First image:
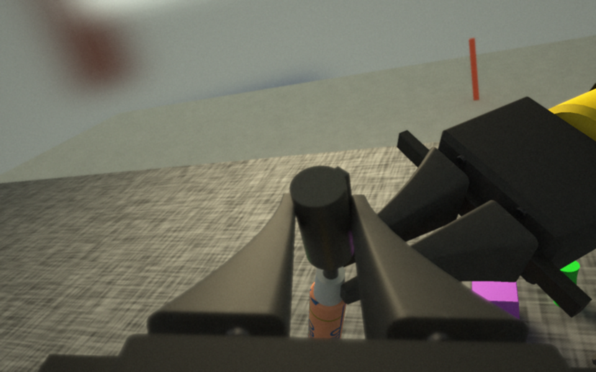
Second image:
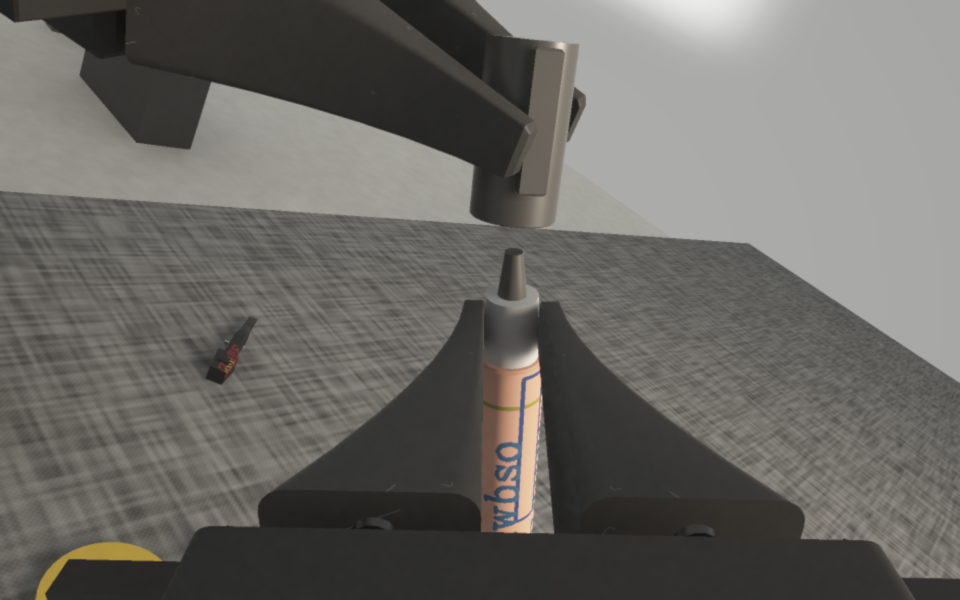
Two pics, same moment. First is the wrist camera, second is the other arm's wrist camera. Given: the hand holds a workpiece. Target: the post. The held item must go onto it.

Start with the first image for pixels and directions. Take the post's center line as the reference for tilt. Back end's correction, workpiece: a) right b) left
a
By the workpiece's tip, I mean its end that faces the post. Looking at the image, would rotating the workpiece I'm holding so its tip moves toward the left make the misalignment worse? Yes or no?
No
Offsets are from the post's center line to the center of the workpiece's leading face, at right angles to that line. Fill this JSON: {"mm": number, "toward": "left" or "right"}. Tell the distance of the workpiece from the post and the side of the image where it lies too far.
{"mm": 1.1, "toward": "left"}
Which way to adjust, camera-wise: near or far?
Far.
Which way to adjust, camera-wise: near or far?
Far.
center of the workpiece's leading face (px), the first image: (329, 250)
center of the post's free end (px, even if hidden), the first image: (332, 258)
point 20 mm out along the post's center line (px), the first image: (335, 223)
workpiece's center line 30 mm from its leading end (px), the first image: (318, 192)
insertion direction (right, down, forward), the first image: [0.00, 0.70, 0.72]
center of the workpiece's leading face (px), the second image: (512, 216)
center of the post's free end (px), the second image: (514, 251)
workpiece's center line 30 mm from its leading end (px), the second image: (531, 56)
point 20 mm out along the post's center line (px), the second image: (518, 153)
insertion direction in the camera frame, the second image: [-0.02, 0.88, 0.48]
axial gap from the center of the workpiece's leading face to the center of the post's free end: 6.7 mm
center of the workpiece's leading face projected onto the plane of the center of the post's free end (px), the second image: (510, 247)
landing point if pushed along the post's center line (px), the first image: (328, 261)
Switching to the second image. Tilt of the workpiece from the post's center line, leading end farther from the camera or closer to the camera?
closer
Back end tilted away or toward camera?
away
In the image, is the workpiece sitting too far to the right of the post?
No
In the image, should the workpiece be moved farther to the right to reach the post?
Yes
